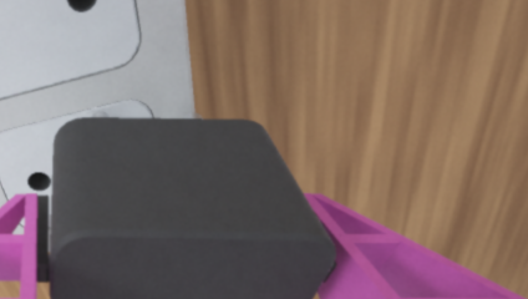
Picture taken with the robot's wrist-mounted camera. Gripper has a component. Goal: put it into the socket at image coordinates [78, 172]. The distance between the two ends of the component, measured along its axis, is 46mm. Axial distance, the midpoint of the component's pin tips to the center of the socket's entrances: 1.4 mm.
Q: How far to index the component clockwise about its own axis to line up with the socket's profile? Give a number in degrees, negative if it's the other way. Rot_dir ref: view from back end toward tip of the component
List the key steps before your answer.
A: Across its tip, its midline runs from (90, 119) to (201, 121)
Matched to the socket, that would run from (91, 133) to (202, 106)
So it's rolled about 16° clockwise
Answer: -16

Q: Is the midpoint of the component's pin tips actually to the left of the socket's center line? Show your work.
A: Tip at (145, 120), socket at (78, 172)
Gap along the axis ≈ 1.4 mm
Pushed straight in, it lands at (144, 117)
Its miss has a component of 73.5 px to the right
Scale that way ≈ 4.59 px/mm
Offset = 73.5 / 4.59 = 16.0 mm
Answer: No

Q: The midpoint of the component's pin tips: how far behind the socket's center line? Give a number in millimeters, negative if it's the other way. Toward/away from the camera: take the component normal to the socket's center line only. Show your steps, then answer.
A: Tip at (145, 120), socket at (78, 172)
Gap along the axis ≈ 1.4 mm
Pushed straight in, it lands at (144, 117)
Its miss has a component of 43.4 px toward the viewer
Scale that way ≈ 3.91 px/mm
Offset = 43.4 / 3.91 = 11.1 mm
Answer: -11.1

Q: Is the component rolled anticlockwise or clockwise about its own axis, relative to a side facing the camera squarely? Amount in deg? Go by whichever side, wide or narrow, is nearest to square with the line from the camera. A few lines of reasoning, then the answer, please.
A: Across its tip, its midline runs from (90, 119) to (201, 121)
Square to the camera, that would run from (92, 136) to (202, 103)
So it's rolled about 20° clockwise
Answer: 20° clockwise

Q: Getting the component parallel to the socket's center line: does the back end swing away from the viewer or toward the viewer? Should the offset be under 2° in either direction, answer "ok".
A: ok

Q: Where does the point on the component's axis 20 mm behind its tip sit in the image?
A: (159, 176)

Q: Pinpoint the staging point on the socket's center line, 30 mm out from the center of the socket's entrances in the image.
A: (83, 265)

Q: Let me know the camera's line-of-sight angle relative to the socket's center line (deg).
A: 34
